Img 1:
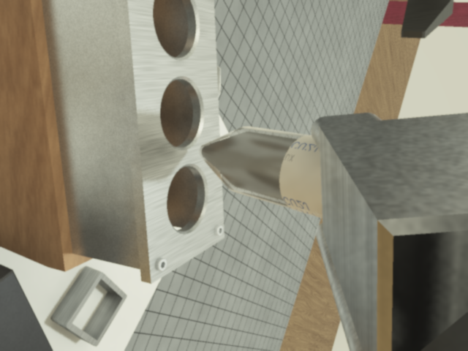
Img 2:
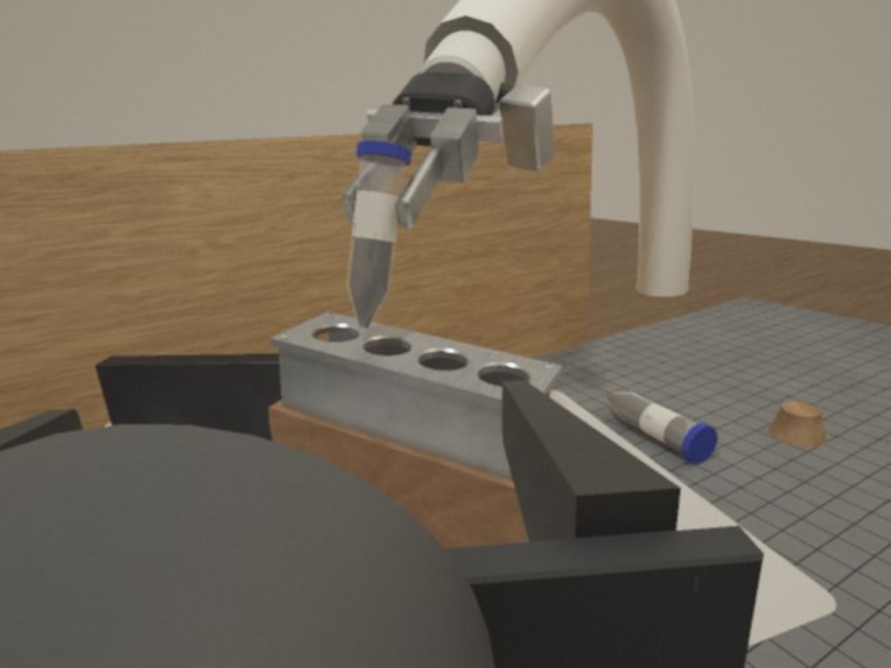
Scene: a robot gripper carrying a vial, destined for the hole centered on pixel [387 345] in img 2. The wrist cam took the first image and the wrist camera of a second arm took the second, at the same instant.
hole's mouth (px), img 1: [183, 113]
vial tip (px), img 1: [205, 151]
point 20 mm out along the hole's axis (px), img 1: [228, 114]
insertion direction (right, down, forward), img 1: [-0.87, -0.08, 0.49]
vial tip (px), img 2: [363, 327]
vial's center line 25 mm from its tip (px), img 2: [368, 282]
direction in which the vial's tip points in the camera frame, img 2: [-0.13, 0.99, 0.10]
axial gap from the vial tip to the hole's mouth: 8 mm
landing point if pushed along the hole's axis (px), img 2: [363, 340]
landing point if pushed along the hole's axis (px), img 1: [188, 150]
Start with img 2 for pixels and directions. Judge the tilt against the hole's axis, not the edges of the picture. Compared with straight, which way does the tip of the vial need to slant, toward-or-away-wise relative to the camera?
Away from the camera
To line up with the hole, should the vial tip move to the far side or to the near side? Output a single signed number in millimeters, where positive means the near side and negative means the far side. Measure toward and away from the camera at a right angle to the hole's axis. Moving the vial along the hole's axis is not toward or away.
6
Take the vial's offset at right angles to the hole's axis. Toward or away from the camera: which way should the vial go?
Toward the camera
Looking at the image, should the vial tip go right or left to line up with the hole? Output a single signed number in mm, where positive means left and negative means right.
-13
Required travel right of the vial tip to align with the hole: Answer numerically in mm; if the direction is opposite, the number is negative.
13
